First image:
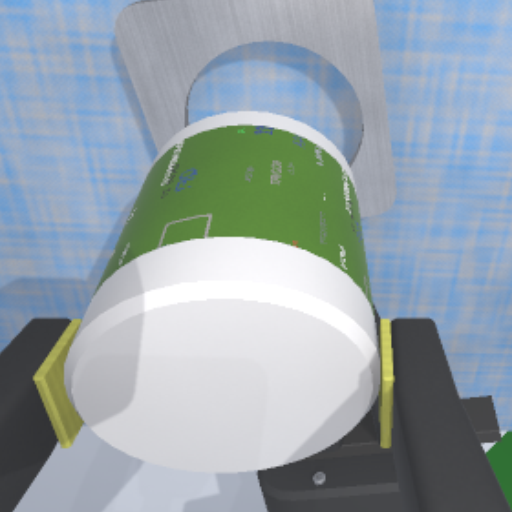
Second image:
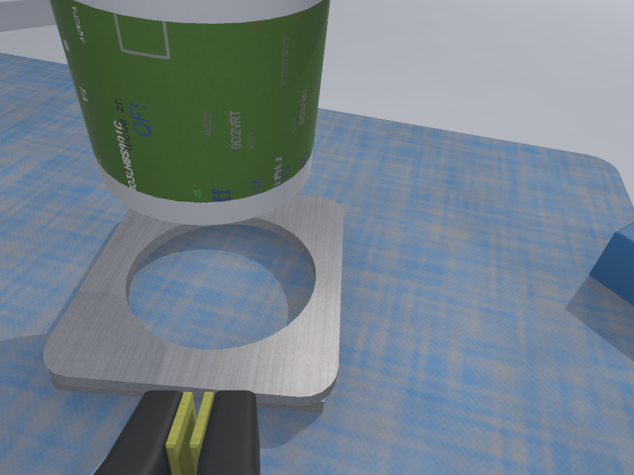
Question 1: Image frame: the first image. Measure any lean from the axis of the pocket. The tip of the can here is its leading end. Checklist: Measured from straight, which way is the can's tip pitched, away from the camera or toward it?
The tip is pitched 3° toward the camera.

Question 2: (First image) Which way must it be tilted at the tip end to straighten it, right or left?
right

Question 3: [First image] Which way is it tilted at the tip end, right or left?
left
